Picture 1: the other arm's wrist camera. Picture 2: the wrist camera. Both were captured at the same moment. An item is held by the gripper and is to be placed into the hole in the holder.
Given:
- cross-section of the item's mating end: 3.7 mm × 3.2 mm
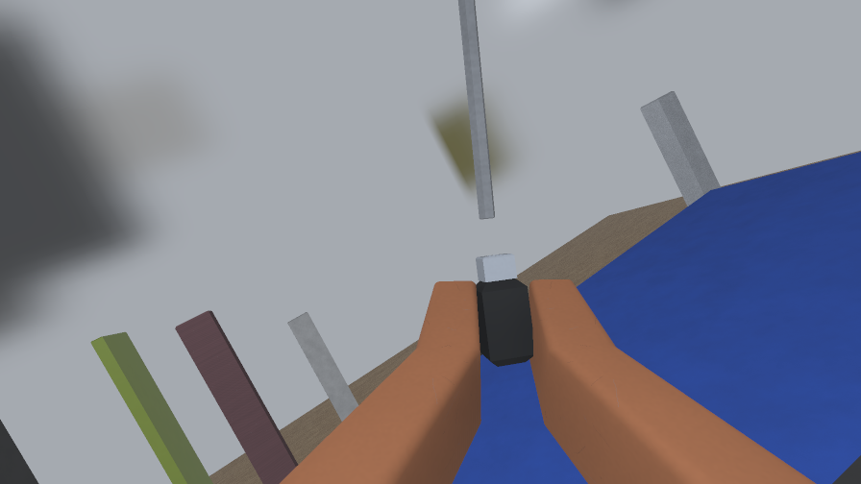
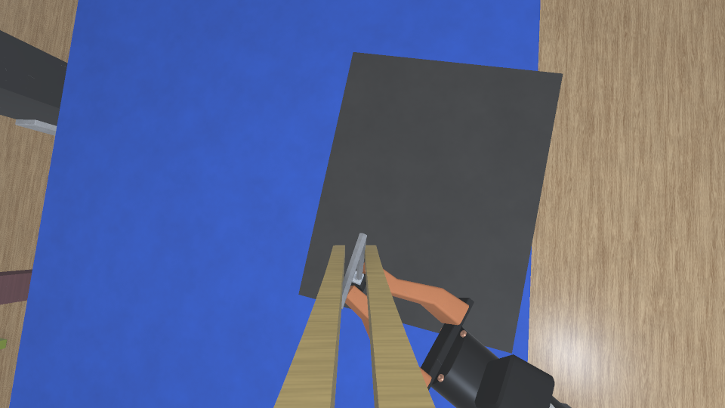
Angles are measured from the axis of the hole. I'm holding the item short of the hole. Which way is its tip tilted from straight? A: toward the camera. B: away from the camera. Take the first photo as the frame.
B
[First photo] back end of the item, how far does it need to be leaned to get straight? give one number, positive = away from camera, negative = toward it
+5°
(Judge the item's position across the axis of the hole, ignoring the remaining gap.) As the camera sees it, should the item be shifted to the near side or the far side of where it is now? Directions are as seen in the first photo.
the far side
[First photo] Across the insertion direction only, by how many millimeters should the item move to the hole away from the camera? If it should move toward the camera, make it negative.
+3 mm
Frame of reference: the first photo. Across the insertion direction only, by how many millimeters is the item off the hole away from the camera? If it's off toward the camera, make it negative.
-3 mm
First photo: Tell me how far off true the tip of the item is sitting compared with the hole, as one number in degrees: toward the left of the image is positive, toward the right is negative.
2°
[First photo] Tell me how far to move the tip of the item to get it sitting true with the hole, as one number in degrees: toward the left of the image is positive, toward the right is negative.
-2°
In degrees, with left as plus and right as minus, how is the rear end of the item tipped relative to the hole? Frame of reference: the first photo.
-2°
